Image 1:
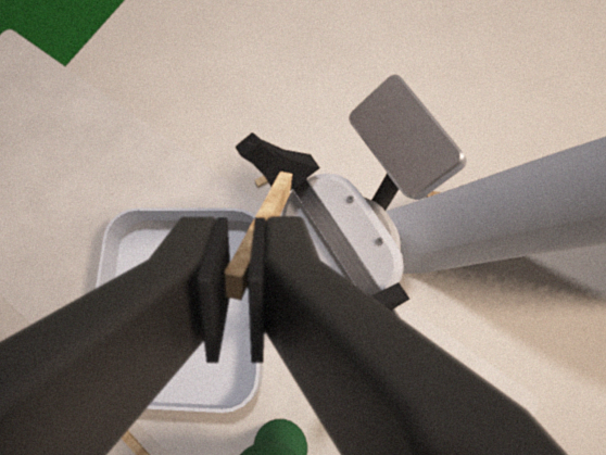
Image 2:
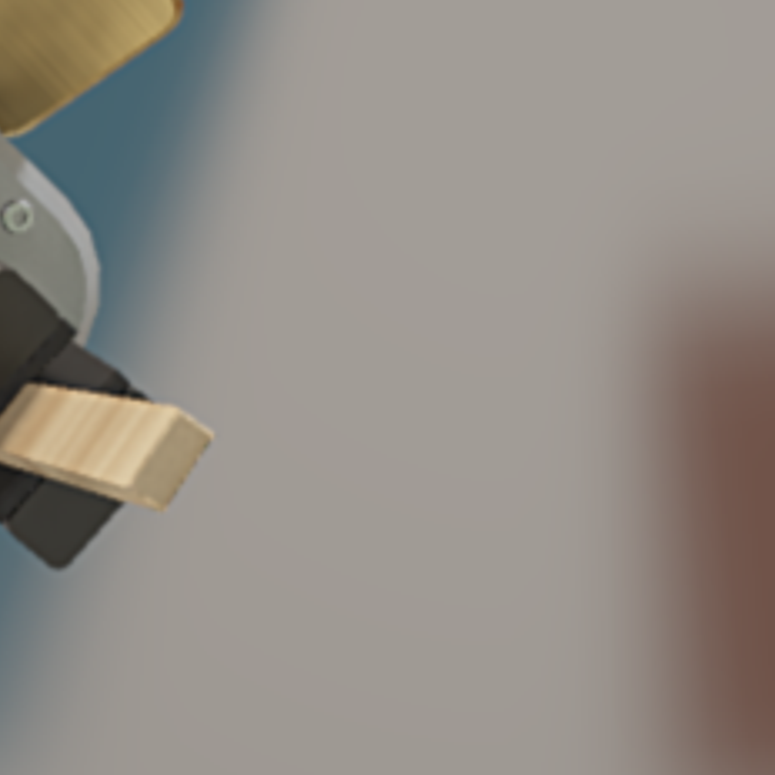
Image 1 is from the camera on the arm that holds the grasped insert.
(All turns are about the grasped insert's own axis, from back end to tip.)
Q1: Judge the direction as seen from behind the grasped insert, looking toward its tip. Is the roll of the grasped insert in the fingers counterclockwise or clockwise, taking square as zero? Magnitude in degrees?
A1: 5° clockwise
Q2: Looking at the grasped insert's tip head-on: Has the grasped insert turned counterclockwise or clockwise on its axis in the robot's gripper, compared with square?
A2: counterclockwise
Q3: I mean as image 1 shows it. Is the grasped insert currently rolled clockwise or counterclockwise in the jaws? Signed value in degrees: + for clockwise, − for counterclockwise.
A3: 5
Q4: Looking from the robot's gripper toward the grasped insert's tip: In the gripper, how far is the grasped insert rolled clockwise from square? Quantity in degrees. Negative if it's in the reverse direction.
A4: 5
